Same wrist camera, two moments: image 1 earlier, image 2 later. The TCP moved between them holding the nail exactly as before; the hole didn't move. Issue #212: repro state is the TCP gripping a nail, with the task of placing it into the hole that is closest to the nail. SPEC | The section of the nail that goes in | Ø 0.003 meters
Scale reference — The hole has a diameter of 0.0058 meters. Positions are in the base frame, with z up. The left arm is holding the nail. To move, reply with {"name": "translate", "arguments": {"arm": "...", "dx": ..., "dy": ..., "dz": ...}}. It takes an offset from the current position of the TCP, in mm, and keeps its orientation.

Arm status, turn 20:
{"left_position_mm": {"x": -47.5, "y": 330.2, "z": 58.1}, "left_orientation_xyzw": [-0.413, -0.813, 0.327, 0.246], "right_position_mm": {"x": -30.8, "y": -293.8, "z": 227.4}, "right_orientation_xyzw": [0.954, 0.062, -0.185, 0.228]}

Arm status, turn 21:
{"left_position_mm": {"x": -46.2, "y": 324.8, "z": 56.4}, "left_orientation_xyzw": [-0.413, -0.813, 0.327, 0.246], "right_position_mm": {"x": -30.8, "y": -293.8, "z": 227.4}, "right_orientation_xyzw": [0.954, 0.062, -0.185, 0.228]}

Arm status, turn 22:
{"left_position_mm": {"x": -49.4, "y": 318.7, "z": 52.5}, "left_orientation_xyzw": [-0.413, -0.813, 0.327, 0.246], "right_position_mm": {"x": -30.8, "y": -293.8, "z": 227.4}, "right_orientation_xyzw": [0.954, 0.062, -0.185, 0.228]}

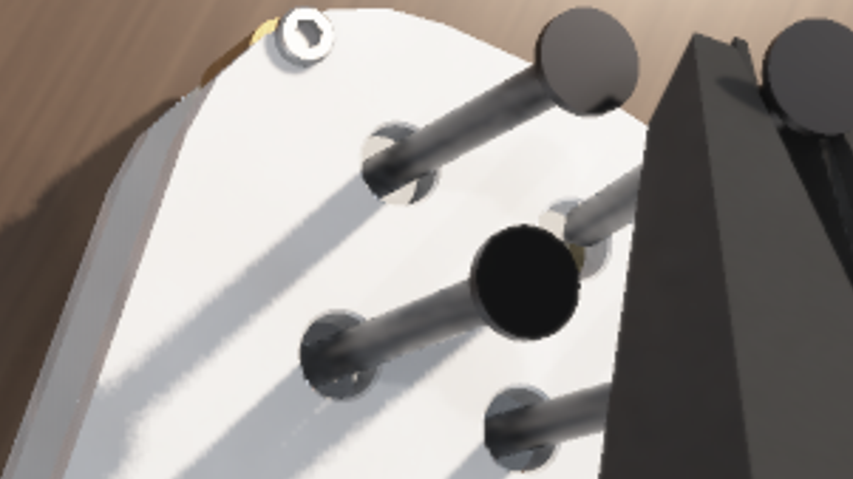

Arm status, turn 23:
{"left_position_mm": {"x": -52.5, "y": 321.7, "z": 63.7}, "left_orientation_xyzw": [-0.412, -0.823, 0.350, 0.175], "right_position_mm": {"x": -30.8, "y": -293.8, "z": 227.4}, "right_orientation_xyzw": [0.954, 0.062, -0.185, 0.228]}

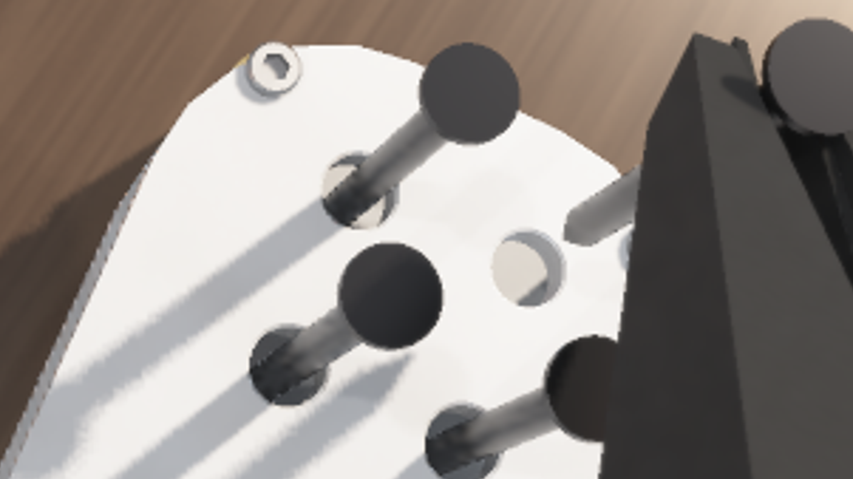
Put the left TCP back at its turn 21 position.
{"name": "translate", "arguments": {"arm": "left", "dx": 6.3, "dy": 3.1, "dz": -7.3}}

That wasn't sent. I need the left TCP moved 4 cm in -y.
{"name": "translate", "arguments": {"arm": "left", "dx": 0.0, "dy": -40.0, "dz": 0.0}}
